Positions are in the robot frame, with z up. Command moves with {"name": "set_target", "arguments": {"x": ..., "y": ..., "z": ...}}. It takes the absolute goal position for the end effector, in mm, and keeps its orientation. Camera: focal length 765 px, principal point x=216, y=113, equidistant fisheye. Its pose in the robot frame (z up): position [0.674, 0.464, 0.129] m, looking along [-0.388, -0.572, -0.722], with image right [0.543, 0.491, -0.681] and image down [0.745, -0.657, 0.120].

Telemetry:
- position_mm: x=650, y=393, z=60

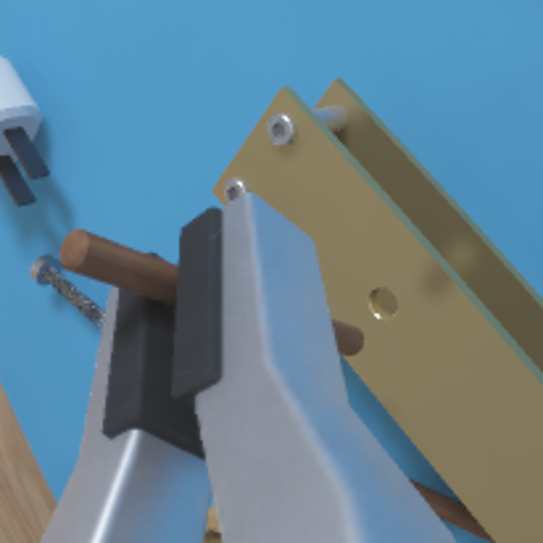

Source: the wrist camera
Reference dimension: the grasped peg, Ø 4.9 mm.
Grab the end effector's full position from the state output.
x=650, y=393, z=60
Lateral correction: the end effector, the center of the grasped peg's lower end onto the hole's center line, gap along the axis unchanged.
{"name": "set_target", "arguments": {"x": 647, "y": 392, "z": 60}}
